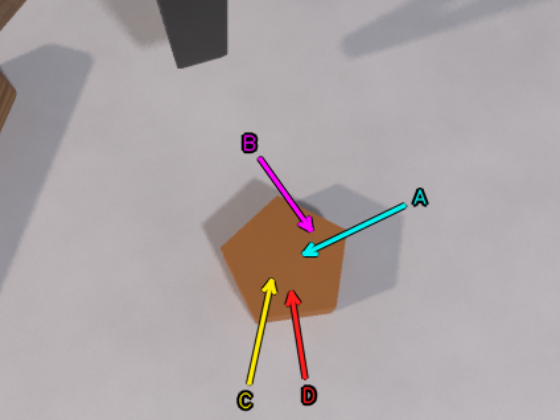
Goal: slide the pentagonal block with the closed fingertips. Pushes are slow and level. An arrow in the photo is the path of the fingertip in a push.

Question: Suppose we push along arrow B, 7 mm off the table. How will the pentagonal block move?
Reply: It slides, and turns clockwise by about 25° (seen from above).
